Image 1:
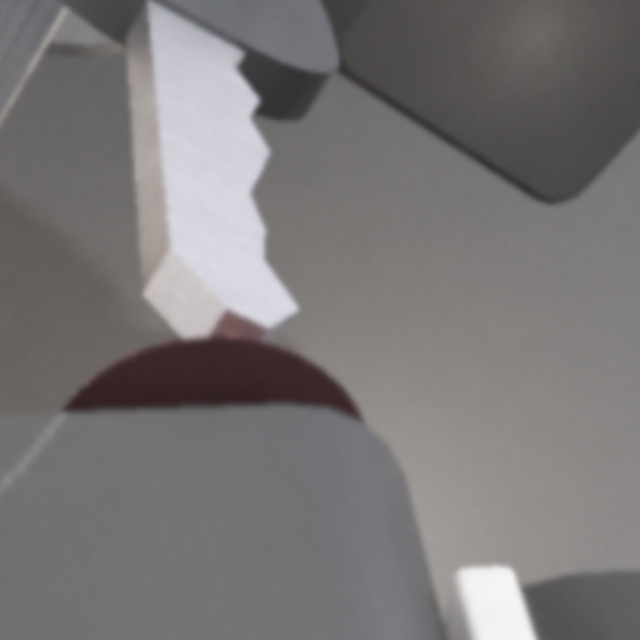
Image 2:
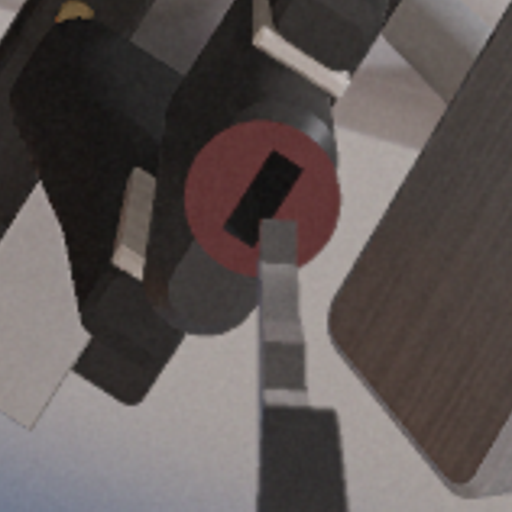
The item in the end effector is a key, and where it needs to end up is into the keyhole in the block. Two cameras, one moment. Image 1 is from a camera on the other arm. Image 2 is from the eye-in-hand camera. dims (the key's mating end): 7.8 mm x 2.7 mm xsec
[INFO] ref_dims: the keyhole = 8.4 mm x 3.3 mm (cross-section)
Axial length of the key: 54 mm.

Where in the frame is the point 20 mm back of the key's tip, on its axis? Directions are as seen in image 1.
(204, 139)
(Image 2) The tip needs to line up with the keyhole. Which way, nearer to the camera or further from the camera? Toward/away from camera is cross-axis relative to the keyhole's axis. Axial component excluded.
Further
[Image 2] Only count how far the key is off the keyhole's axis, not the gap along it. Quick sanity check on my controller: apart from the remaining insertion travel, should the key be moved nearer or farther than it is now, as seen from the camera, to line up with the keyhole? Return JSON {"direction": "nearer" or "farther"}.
{"direction": "farther"}
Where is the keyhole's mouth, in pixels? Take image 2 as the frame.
(262, 198)
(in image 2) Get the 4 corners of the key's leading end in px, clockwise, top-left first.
(260, 224), (294, 227), (292, 256), (258, 254)
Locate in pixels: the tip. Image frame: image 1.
(232, 340)
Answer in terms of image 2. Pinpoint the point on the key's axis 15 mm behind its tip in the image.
(280, 354)
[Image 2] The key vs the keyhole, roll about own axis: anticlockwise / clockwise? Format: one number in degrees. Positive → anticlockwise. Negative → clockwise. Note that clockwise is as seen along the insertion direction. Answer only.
29
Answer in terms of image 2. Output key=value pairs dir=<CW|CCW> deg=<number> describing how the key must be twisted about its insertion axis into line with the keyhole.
dir=CW deg=29
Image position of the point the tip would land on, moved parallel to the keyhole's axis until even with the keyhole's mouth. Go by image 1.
(252, 480)
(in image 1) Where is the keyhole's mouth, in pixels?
(205, 480)
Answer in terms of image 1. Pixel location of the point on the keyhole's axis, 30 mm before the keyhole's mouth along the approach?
(170, 141)
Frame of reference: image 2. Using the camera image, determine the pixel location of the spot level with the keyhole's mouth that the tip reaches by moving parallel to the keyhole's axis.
(273, 179)
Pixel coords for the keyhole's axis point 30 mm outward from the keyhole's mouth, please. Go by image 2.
(267, 424)
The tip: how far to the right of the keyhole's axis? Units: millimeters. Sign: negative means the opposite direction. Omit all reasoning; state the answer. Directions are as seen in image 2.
1.0
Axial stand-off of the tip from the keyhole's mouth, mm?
10.3 mm
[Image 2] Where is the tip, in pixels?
(276, 240)
